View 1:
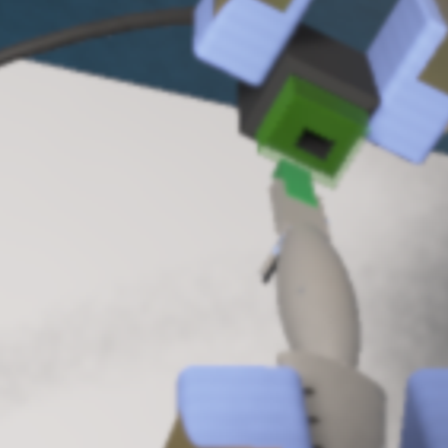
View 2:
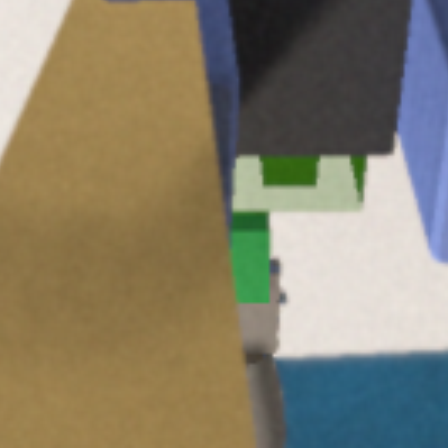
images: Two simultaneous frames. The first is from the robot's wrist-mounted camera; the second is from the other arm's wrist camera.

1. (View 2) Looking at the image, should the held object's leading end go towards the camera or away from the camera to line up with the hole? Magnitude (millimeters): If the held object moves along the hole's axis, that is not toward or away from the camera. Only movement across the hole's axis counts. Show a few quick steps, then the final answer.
View 2: tip at (247, 220), hole at (287, 173)
View 1: tip at (290, 171), hole at (314, 144)
Let g be the gap along the axis, d the offset away from view 2's camera, and s the offset to the right in view 2
s ≈ -3.0 mm
In view 2 it looks 4.0 mm out along the axis: 0.71 g - 0.7 d - 0.01 s = 4.0
In view 1 it looks 2.5 mm out along the axis: 0.43 g + 0.79 d + 0.44 s = 2.5
Solving: g = 6.7 mm, d = 1.2 mm
Final answer: towards, 1.2 mm
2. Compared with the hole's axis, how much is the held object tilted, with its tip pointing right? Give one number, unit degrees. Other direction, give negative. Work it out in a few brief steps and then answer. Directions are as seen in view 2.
Tip at (247, 220)
10 mm back along its center line: (245, 308)
If it were straight, that would be at (241, 308)
The difference has a component of 4.4 px right
At about 11.87 px/mm, that's 4.4 / 11.87 = 0.4 mm
Its back end leans asin(0.4 / 10) = 2° that way, so its tip points left
Final answer: -2
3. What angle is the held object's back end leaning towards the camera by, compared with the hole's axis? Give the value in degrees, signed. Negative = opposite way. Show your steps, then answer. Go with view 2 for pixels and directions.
Tip at (247, 220)
10 mm back along its center line: (245, 308)
If it were straight, that would be at (241, 308)
The difference has a component of 1.0 px away from the camera
At about 9.83 px/mm, that's 1.0 / 9.83 = 0.1 mm
Its back end leans asin(0.1 / 10) = 1° that way, so its tip points towards the camera
Final answer: -1
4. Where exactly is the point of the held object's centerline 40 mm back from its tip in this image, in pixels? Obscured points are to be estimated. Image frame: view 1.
(335, 394)
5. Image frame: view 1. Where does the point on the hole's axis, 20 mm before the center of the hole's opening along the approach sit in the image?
(330, 228)
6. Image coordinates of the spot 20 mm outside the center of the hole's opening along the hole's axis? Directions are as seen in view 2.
(273, 352)
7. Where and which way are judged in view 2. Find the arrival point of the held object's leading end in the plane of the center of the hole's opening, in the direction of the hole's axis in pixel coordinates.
(251, 158)
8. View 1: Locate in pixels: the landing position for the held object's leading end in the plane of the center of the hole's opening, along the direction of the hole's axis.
(287, 145)
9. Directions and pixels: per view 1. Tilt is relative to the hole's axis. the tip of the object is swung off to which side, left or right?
left
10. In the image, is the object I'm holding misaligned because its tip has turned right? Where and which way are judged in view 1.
No
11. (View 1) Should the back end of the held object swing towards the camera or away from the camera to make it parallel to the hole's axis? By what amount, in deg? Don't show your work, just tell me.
towards, 1°
